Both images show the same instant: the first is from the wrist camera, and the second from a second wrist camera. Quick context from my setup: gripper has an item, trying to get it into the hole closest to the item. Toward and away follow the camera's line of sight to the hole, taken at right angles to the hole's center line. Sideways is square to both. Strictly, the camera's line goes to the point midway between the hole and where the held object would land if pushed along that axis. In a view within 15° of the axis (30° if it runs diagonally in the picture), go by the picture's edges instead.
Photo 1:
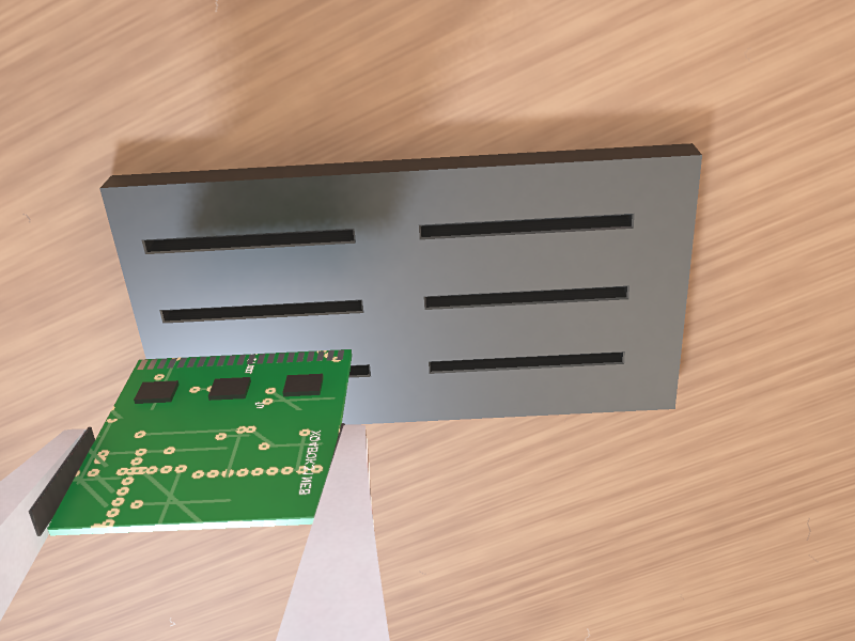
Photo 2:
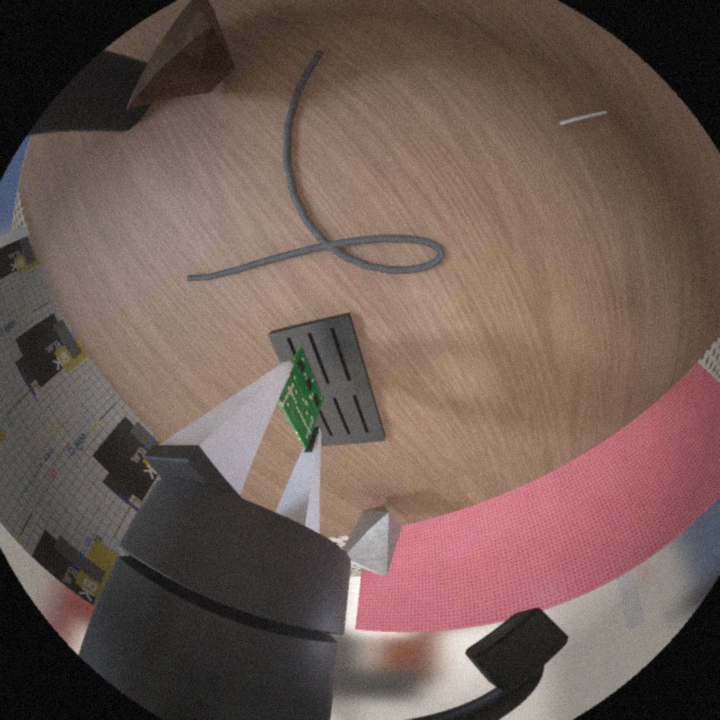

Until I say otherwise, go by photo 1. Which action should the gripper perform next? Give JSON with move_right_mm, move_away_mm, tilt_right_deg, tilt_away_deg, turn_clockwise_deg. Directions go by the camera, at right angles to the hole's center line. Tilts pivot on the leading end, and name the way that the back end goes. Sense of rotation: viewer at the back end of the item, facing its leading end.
{"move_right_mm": 0.1, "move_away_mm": 0.0, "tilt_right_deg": 0, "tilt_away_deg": 0, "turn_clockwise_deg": 0}
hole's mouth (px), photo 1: [261, 311]
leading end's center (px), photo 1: [245, 357]
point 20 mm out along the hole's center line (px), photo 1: [244, 360]
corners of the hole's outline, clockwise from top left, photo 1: [161, 311], [360, 301], [362, 311], [164, 321]
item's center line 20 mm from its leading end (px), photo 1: [224, 416]
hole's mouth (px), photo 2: [319, 359]
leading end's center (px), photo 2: [312, 373]
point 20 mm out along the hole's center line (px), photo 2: [312, 374]
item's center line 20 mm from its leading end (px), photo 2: [304, 391]
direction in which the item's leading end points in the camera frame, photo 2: [0.08, -0.52, 0.85]
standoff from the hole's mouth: 0.019 m
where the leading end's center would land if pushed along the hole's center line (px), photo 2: [319, 359]
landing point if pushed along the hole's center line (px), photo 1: [261, 311]
